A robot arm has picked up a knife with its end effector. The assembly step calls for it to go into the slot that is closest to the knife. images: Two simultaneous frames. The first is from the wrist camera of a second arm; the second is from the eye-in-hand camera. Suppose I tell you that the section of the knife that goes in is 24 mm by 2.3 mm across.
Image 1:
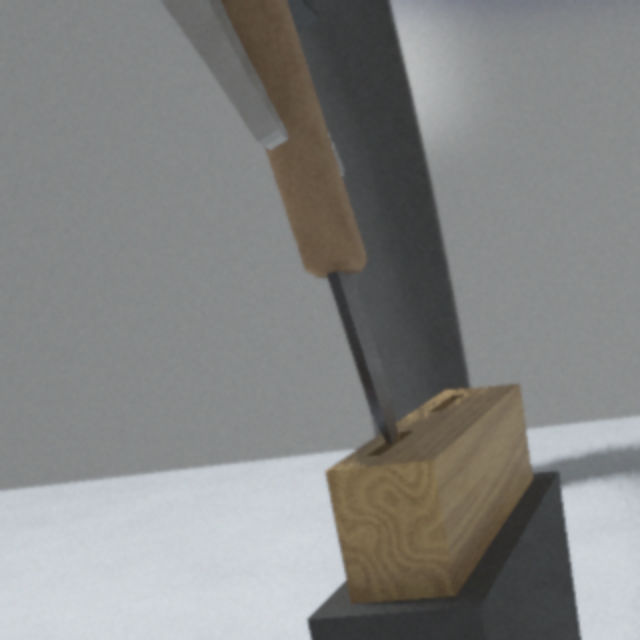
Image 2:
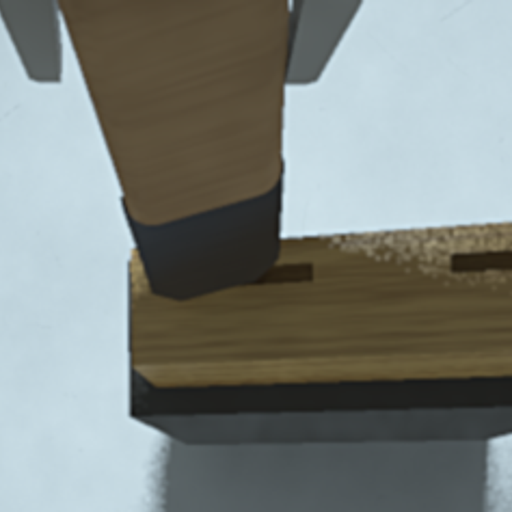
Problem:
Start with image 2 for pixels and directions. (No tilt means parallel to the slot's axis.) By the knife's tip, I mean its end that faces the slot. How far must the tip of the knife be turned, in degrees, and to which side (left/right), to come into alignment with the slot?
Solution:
3.7 degrees, right

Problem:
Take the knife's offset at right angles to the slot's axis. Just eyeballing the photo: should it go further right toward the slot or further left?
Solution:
It should go further right.

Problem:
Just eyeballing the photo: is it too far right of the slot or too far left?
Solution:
It's too far left.

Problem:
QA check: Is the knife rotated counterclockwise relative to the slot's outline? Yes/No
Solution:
Yes

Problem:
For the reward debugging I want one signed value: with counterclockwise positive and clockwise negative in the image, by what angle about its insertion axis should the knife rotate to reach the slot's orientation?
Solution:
-13.3°

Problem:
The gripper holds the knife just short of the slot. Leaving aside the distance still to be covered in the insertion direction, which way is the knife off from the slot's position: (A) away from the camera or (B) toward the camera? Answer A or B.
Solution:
B

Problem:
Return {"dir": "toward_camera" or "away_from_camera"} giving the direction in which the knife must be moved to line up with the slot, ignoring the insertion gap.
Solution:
{"dir": "away_from_camera"}

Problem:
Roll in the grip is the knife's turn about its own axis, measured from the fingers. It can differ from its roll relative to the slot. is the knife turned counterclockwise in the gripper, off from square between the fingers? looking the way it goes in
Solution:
yes

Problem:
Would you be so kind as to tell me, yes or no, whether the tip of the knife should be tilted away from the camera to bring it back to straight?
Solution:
Yes

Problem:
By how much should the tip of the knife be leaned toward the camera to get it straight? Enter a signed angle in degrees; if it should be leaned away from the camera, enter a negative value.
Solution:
-7.7°
